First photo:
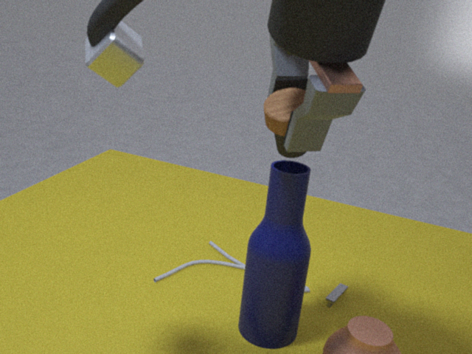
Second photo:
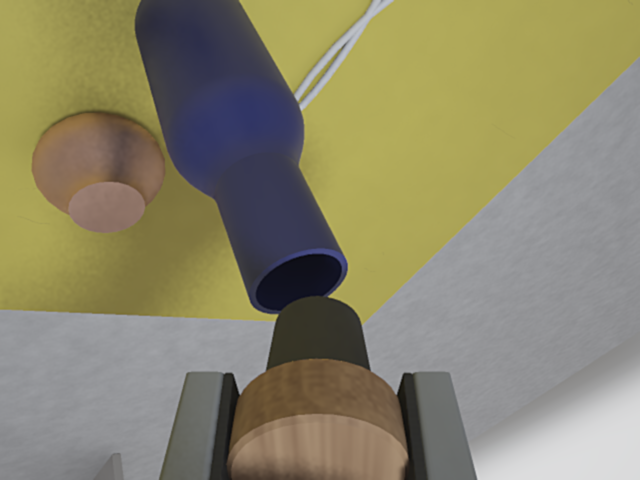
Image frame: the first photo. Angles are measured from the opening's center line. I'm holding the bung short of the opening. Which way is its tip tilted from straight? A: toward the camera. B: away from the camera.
B
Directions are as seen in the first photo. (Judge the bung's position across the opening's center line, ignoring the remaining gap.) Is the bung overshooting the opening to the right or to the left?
left
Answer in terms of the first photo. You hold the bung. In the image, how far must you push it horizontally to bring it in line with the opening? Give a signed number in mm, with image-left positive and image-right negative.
-0.8 mm
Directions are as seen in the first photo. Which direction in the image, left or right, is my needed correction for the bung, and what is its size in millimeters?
Right, 0.8 mm
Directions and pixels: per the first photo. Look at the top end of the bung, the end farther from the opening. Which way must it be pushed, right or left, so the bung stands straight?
Right
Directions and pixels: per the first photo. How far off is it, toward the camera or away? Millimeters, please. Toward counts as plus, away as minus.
+0.9 mm
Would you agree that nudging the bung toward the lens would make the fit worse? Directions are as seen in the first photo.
Yes
